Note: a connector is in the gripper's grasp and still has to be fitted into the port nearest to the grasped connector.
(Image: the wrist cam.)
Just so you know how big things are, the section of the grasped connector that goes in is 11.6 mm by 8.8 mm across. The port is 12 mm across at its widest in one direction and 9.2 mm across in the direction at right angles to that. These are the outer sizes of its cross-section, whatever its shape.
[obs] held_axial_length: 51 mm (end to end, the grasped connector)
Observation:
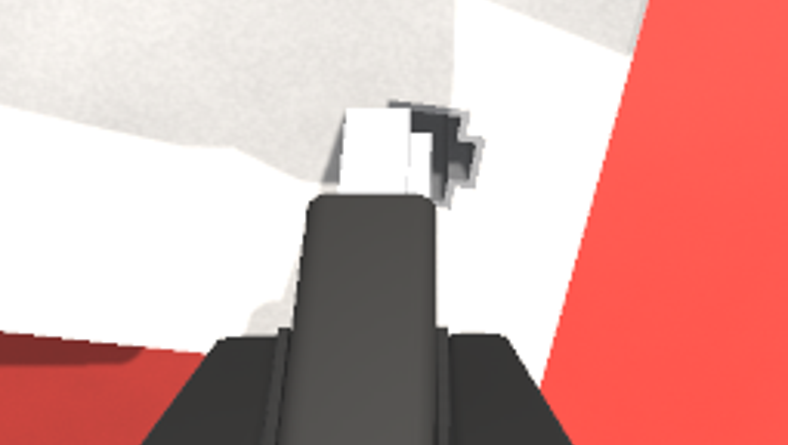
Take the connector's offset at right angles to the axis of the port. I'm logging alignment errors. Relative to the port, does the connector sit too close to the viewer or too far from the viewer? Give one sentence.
It sits too close to the viewer.

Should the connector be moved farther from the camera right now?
Yes

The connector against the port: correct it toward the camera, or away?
away

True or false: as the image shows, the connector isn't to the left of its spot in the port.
False

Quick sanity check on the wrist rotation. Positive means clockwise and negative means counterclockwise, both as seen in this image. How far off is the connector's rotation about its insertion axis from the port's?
-9.1°
